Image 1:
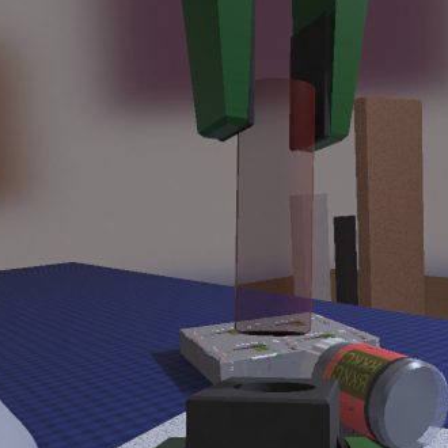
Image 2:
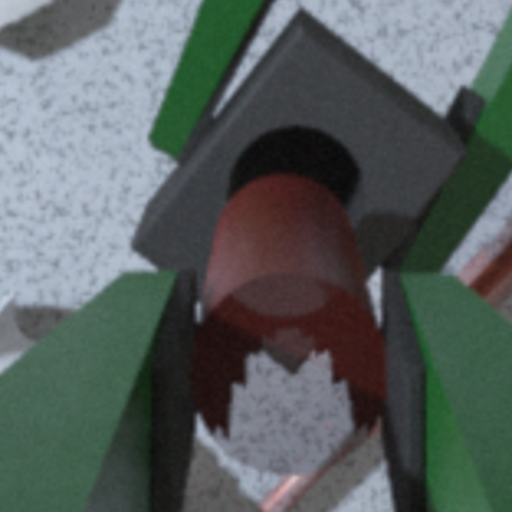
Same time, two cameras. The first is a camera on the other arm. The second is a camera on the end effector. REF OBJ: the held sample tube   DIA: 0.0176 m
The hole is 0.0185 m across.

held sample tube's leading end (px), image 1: (272, 333)
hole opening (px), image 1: (274, 386)
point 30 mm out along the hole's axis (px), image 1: (274, 252)
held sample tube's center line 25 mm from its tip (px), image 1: (274, 223)
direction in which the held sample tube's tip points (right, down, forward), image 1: [-0.02, 1.00, 0.01]
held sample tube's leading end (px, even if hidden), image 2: (284, 244)
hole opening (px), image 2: (296, 194)
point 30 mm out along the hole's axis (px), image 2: (297, 254)
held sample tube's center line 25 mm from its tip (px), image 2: (286, 291)
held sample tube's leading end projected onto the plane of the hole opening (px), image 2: (284, 221)
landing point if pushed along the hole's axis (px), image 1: (272, 384)

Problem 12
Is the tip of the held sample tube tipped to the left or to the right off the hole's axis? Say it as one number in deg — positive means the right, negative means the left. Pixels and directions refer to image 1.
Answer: -0.9

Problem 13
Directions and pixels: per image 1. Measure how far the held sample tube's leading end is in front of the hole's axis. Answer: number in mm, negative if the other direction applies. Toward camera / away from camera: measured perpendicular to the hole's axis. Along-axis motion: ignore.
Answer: -4

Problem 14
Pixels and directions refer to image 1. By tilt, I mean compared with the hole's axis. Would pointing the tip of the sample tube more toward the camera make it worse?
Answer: No

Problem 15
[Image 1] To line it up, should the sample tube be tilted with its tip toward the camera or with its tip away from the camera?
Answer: Tilt it 3.0° with its tip toward the camera.

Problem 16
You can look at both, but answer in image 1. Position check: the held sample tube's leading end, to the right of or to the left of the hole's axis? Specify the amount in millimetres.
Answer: 0 mm

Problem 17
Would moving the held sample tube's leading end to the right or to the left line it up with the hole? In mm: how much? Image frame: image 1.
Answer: 0 mm

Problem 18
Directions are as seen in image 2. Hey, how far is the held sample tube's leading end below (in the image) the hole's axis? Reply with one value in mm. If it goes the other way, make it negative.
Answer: 4

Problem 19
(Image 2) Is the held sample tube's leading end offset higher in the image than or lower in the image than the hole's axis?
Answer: lower
